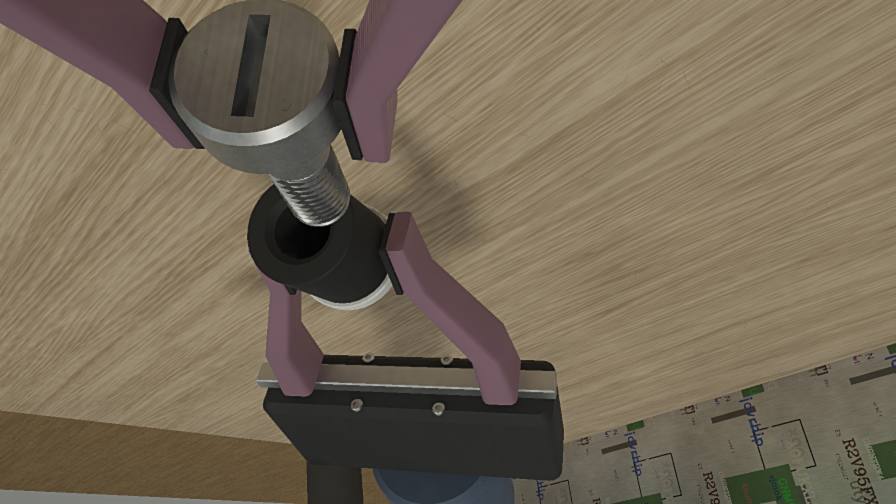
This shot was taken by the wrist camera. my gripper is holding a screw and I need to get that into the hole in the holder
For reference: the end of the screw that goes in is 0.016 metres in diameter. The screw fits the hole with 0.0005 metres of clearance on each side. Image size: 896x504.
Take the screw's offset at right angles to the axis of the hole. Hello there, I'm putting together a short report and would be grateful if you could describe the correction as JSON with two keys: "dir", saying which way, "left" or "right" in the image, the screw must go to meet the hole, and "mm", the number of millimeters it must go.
{"dir": "left", "mm": 11}

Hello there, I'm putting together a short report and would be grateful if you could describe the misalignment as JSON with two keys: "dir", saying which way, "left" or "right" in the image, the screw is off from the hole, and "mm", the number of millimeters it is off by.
{"dir": "right", "mm": 11}

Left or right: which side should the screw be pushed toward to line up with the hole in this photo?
left

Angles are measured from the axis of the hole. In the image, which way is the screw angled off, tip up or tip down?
Tip down

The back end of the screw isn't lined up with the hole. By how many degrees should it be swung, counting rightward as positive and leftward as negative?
-12°

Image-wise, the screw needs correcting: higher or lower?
Lower
